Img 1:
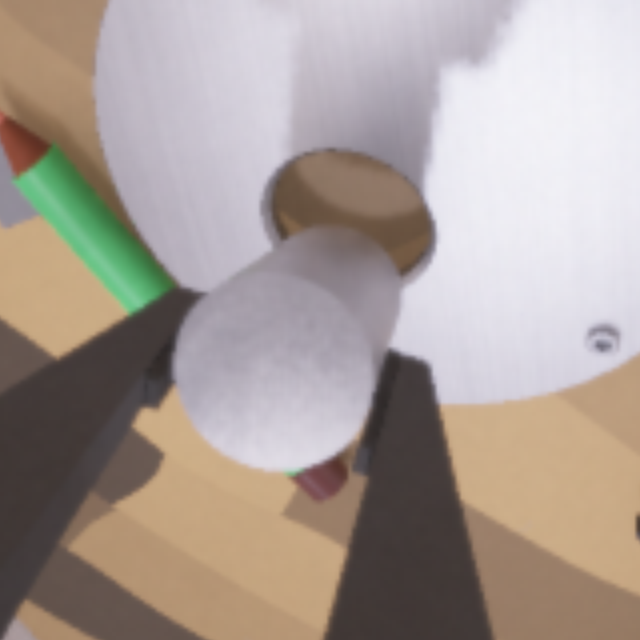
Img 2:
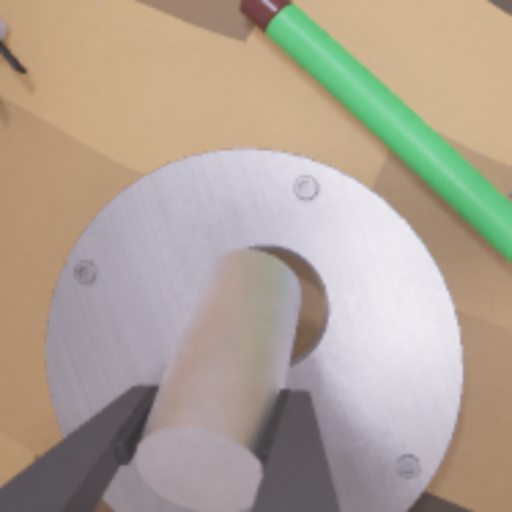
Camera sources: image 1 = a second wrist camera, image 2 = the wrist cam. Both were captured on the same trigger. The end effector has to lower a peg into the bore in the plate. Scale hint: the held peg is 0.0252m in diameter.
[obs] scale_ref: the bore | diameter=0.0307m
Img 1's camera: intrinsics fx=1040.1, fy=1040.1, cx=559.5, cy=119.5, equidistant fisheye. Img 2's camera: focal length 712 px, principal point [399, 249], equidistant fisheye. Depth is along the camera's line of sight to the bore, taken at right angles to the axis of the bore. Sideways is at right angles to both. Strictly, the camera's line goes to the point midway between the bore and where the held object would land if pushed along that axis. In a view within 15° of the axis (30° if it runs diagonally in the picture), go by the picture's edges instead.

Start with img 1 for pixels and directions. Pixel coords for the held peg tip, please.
[331, 295]

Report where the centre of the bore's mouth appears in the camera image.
[347, 226]

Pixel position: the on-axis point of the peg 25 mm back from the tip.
[310, 323]

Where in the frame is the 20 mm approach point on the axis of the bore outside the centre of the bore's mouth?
[318, 297]

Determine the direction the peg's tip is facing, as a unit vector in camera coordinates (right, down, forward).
[-0.09, 0.00, 1.00]

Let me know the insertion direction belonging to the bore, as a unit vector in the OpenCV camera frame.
[0.09, -0.51, 0.85]

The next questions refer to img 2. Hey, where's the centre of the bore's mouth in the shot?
[266, 308]

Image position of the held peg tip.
[251, 292]

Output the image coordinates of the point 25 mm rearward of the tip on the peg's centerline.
[231, 359]

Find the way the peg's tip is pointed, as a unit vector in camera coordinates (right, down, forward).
[0.01, -0.54, 0.84]

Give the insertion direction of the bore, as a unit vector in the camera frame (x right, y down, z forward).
[-0.01, 0.00, 1.00]

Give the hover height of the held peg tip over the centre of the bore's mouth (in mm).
14 mm

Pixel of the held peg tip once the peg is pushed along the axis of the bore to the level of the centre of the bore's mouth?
[261, 289]

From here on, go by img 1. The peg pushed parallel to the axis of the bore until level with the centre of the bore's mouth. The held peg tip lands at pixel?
[350, 248]

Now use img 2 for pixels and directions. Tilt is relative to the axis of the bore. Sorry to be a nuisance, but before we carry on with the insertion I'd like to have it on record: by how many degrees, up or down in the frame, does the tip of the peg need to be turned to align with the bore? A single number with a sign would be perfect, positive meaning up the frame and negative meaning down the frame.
-33°

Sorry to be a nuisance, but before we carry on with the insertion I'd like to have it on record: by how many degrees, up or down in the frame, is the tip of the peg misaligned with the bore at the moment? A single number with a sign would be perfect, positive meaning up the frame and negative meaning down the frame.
+33°

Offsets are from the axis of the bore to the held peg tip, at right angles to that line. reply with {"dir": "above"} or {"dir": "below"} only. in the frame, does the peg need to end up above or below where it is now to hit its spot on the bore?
{"dir": "below"}

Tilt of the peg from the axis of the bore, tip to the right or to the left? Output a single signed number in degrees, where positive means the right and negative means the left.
+1

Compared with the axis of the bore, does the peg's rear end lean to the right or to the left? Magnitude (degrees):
left, 1°

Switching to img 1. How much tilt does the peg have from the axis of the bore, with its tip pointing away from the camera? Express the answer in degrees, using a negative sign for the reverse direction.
+32
